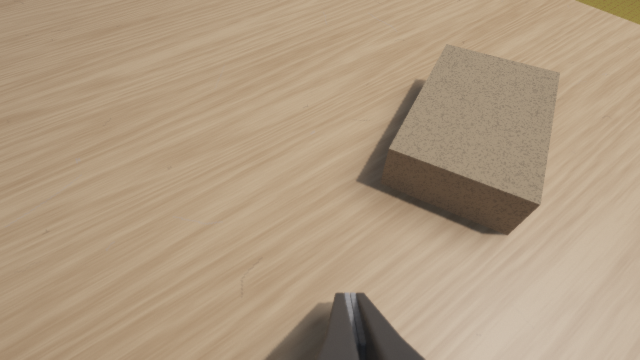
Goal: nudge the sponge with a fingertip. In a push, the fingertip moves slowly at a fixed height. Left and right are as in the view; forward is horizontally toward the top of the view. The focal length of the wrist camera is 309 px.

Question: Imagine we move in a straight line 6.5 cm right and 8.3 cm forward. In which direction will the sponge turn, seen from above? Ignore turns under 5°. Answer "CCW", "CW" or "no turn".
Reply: no turn
